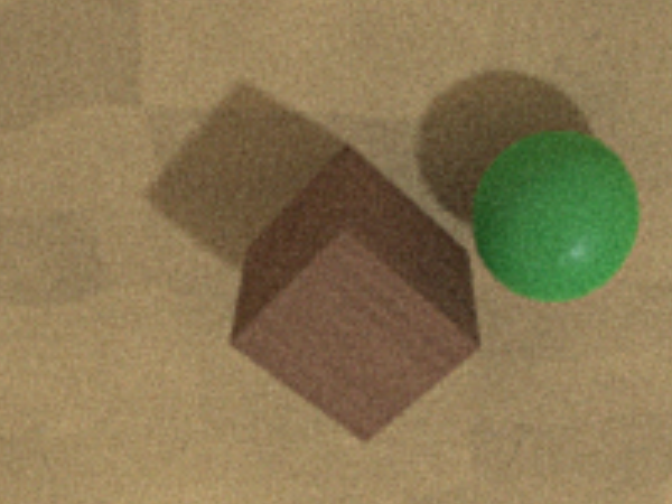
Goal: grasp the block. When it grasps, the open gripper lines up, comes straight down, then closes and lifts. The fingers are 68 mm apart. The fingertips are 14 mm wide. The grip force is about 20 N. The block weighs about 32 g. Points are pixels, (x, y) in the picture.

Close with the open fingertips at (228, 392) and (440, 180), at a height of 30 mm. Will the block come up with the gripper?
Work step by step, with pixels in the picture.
Way in: clear.
The fingers overlap it by 10 mm from their tips.
Width at the pads: 35 mm
Once gripped, the pads press on it head-on.
Weight: about 32 g
Center of mass: (356, 294), 9 mm horizontally from the middle of where it's gripped
The pads can hold that.
Answer: Yes.
